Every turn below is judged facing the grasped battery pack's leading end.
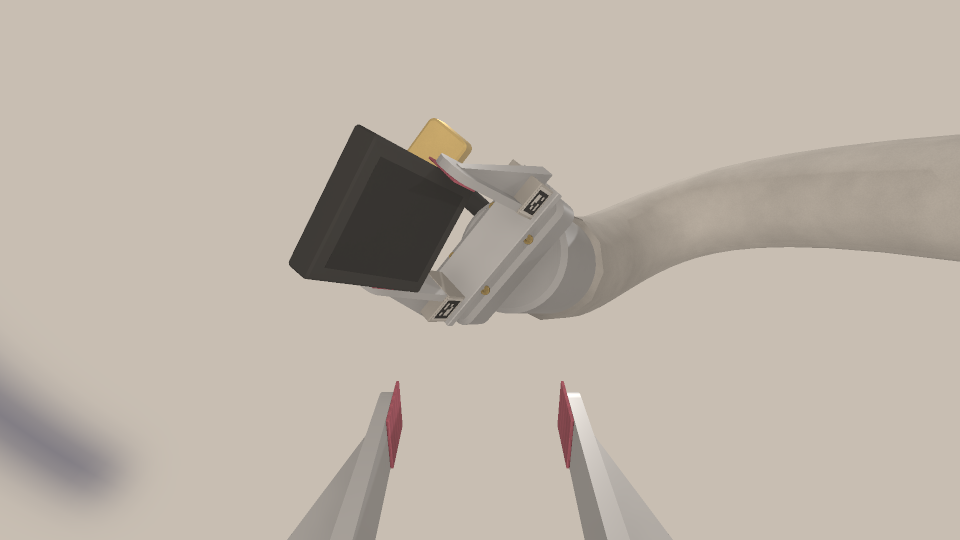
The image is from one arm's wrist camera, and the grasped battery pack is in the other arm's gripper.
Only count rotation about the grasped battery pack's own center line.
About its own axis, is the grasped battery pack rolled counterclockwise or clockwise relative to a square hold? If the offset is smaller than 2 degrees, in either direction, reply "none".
counterclockwise
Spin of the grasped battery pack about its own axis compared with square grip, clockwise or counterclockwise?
counterclockwise
